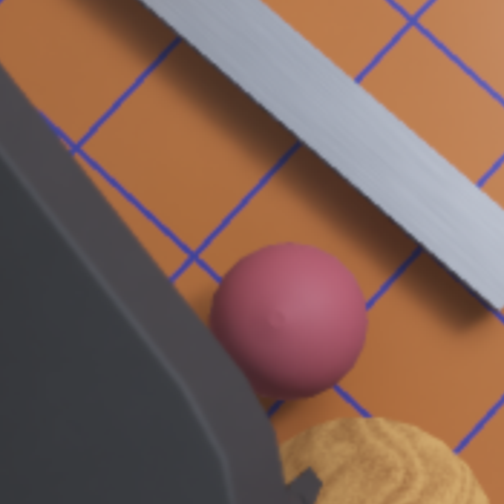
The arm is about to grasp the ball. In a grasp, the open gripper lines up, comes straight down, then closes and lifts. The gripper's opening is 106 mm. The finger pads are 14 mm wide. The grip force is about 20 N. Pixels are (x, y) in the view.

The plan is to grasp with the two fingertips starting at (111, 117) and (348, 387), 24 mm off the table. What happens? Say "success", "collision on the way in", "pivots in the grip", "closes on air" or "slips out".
success
